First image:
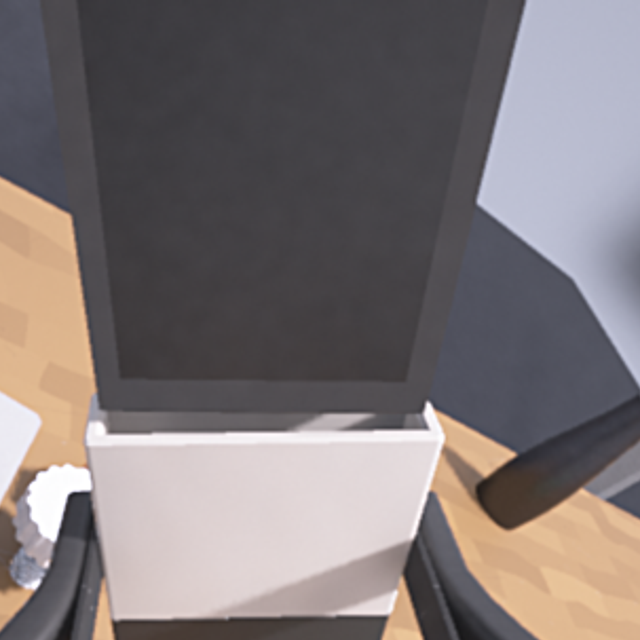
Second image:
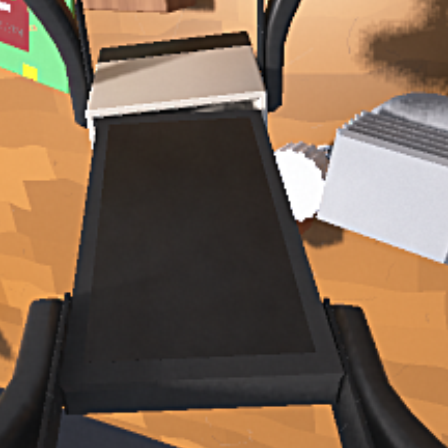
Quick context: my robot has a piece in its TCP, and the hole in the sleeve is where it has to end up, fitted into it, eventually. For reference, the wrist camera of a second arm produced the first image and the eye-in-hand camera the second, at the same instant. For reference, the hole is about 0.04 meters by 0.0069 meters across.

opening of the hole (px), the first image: (261, 413)
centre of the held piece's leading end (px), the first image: (259, 401)
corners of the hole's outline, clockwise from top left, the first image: (105, 399), (411, 395), (424, 427), (101, 432)
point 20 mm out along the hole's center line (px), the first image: (272, 259)
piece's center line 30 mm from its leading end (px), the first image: (272, 135)
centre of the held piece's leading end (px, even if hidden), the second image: (178, 124)
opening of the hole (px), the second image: (177, 123)
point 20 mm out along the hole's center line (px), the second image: (178, 159)
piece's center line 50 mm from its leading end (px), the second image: (188, 235)
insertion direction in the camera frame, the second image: [0.01, -0.64, 0.77]
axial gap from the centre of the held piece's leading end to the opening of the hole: 2.2 mm
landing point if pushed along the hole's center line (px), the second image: (178, 120)
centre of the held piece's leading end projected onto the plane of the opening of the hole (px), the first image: (258, 416)

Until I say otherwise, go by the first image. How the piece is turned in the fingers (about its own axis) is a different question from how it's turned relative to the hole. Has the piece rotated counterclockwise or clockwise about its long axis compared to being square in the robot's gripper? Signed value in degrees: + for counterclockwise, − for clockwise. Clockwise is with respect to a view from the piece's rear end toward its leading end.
+4

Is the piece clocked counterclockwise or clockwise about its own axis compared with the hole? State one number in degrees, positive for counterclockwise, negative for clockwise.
-4

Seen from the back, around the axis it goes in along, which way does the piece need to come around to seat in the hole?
Counterclockwise

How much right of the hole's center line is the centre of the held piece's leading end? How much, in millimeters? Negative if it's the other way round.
-0.3

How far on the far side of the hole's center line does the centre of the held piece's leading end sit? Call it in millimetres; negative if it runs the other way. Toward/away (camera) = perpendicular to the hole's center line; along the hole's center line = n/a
-0.7

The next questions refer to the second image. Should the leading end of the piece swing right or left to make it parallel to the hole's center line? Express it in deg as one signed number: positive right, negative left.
+1
